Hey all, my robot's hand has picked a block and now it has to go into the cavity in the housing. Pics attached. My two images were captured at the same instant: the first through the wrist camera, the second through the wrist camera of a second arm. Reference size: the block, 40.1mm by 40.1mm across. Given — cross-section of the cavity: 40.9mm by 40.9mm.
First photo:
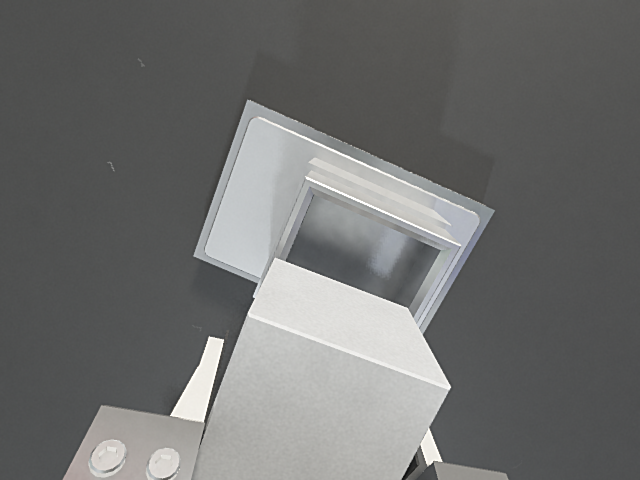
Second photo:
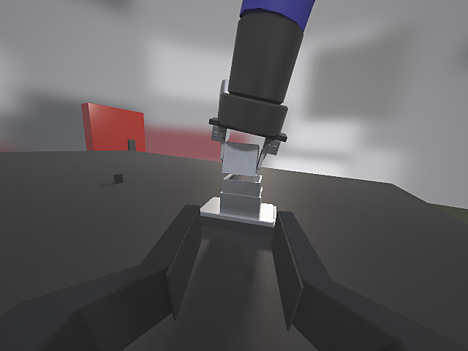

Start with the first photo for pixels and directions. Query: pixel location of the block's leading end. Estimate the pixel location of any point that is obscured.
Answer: (316, 343)

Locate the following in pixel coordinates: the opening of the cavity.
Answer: (348, 284)

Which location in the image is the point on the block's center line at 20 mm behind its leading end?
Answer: (314, 384)

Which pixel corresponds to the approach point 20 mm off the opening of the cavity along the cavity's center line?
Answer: (349, 315)

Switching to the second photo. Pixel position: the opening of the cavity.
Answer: (244, 177)

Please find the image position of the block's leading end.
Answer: (240, 173)

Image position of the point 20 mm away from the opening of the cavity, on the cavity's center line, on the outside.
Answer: (245, 163)

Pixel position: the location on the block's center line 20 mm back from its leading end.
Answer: (242, 158)

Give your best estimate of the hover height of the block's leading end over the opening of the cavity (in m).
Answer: 0.009

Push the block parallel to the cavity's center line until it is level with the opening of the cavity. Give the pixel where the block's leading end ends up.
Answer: (240, 179)

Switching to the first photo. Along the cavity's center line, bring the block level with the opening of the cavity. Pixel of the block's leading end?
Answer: (318, 328)

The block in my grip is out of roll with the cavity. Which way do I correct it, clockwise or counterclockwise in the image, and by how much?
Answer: Clockwise, by 1.9°.

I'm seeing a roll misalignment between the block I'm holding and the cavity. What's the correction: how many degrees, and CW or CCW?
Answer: 1.9° CW

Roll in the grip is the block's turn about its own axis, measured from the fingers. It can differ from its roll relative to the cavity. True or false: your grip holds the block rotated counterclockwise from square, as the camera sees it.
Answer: False

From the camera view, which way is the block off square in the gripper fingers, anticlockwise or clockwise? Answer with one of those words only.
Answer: clockwise

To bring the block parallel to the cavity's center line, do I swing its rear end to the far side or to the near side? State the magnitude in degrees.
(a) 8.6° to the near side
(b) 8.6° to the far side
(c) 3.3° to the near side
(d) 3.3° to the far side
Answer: d

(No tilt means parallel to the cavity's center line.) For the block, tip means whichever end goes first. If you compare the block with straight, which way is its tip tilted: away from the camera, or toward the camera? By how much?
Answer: Away from the camera, 3.3 degrees

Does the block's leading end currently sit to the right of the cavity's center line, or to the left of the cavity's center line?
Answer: Left

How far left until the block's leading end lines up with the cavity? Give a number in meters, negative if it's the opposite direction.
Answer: -0.009

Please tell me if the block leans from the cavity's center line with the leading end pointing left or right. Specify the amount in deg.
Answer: 2.8° left

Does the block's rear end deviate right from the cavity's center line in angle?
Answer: Yes

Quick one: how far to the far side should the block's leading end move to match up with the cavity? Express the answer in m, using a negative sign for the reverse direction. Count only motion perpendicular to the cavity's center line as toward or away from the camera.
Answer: -0.016

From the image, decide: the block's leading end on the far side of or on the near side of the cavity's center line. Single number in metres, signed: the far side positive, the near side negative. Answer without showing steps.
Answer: 0.016
